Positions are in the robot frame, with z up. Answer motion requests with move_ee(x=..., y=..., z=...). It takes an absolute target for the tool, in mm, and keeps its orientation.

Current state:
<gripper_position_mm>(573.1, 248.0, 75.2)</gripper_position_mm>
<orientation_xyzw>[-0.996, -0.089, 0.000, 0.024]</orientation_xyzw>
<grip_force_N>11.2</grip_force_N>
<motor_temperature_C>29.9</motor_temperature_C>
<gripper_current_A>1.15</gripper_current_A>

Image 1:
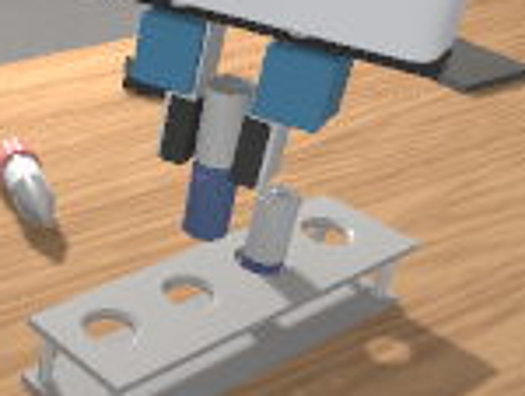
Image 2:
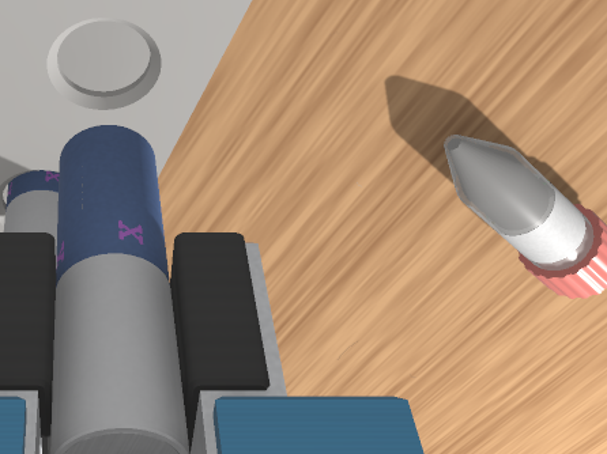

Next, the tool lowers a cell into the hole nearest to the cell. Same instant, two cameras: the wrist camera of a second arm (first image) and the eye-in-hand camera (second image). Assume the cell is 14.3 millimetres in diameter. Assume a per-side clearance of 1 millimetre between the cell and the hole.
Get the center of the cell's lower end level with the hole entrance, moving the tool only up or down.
move_ee(x=573.1, y=248.0, z=50.9)
